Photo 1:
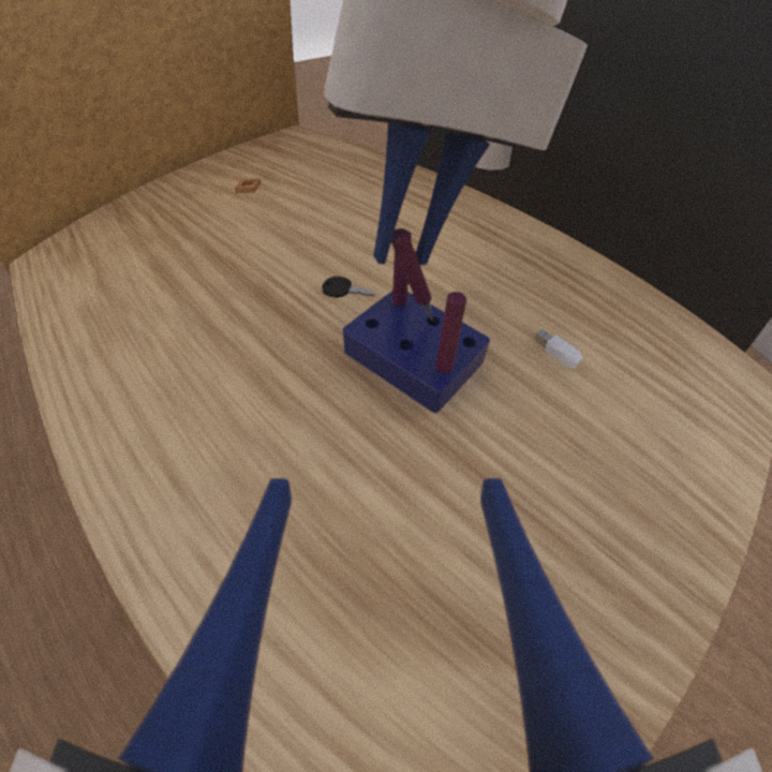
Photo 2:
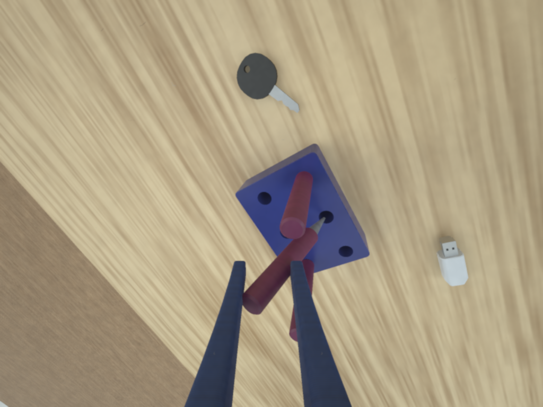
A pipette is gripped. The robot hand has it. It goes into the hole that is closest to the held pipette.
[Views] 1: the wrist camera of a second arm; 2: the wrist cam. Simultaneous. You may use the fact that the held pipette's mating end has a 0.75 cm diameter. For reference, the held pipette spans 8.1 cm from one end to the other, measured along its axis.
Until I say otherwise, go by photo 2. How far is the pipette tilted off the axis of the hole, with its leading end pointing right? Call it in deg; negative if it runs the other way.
+21
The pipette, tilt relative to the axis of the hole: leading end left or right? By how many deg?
right, 21°
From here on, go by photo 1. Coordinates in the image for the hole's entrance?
[433, 321]
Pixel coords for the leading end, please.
[431, 319]
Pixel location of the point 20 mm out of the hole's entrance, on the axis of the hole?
[436, 299]
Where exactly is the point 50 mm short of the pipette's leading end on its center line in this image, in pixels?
[412, 270]
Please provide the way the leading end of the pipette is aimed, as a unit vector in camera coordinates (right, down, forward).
[0.31, 0.47, 0.83]
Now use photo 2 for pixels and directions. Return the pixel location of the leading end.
[324, 218]
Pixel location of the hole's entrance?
[326, 217]
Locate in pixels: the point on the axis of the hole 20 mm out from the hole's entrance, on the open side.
[325, 233]
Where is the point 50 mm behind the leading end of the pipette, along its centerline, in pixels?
[286, 262]
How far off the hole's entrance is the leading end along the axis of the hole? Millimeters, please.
1.6 mm
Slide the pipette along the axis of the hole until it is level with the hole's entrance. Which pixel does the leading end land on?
[324, 217]
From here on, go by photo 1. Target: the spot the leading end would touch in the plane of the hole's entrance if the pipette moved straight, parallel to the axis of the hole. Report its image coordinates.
[431, 321]
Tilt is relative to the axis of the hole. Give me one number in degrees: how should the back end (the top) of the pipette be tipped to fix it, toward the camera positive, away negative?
-11°
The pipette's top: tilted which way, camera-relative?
Toward the camera.
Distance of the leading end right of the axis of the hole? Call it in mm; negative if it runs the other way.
-1.1
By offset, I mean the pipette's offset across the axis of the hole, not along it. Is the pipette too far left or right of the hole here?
left
